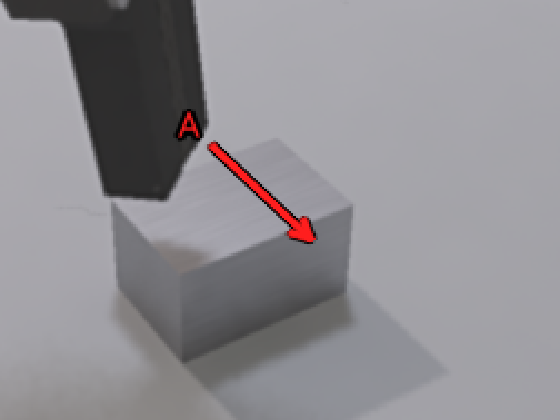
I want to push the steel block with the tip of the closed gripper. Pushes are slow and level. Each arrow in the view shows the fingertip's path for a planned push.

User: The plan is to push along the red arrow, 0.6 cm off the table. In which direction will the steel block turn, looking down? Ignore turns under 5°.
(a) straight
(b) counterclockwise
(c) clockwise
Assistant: c
